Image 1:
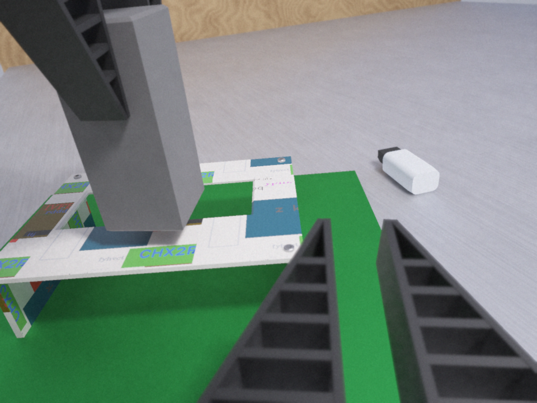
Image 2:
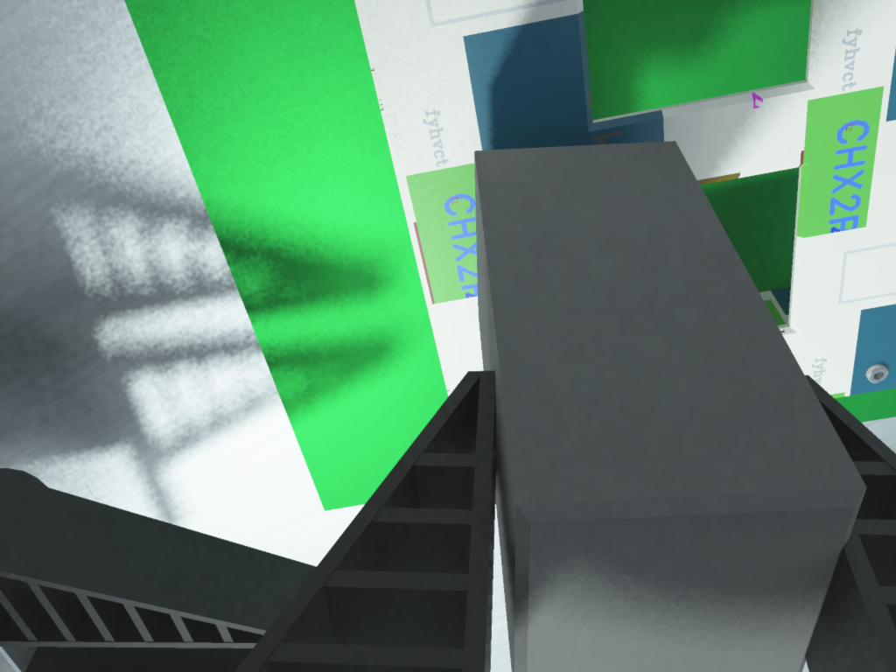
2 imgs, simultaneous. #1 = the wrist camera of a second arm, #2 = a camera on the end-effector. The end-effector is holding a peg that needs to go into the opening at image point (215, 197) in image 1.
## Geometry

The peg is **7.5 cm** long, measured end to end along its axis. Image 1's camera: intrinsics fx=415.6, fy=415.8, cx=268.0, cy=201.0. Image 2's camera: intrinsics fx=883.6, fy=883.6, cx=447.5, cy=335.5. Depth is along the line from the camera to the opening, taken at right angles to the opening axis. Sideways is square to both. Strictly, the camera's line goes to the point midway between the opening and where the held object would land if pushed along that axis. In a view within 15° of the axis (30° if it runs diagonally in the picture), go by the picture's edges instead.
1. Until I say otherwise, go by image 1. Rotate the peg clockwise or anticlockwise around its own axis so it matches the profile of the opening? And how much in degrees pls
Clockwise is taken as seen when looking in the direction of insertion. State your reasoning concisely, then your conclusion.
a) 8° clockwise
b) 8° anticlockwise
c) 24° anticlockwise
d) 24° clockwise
Across its tip, its midline runs from (126, 211) to (192, 210)
Matched to the opening, that would run from (125, 213) to (193, 207)
So it's rolled about 8° clockwise
So: b
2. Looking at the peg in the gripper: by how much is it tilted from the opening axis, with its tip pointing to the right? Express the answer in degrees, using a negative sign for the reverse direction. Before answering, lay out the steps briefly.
Tip at (159, 210)
50 mm back along its center line: (126, 91)
If it were straight, that would be at (129, 90)
The difference has a component of 2.3 px to the left
At about 2.92 px/mm, that's 2.3 / 2.92 = 0.8 mm
Its tail end leans asin(0.8 / 50) = 1° that way, so its tip points to the right
So: 1
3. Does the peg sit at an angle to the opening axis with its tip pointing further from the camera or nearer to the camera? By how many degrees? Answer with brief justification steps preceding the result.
If it were straight, the peg would be seen about 62° from end-on
It's seen about 61° from end-on
Its tail end leans 62 - 61 = 1° nearer to the camera, so its tip points further from the camera
So: 1° further
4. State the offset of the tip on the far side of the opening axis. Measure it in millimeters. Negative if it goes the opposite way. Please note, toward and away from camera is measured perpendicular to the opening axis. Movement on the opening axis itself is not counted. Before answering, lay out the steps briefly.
Image 1: tip at (159, 210), opening at (215, 197)
Image 2: tip at (569, 229), opening at (701, 271)
Let g be the gap along the axis, d the offset away from image 1's camera, and s the offset to the right in image 1
s ≈ -25.1 mm
In image 1 it looks -1.7 mm out along the axis: 0.88 g + 0.47 d + 0.03 s = -1.7
In image 2 it looks -15.7 mm across the axis (right is positive): 0.99 d - 0.12 s = -15.7
Solving: g = 9.0 mm, d = -18.9 mm
So: -18.9
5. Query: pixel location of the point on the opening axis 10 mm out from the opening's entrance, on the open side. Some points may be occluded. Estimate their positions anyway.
(211, 178)
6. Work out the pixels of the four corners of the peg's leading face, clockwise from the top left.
(139, 193), (201, 192), (181, 230), (111, 231)
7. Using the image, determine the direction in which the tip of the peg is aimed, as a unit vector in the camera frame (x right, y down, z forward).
[0.09, 0.85, 0.51]
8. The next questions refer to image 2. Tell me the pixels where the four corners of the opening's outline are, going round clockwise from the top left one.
(600, 206), (803, 168), (791, 329), (613, 360)
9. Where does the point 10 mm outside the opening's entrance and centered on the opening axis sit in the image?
(717, 302)
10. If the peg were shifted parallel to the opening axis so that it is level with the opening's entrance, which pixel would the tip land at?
(561, 204)
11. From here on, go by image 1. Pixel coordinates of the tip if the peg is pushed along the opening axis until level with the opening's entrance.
(163, 228)
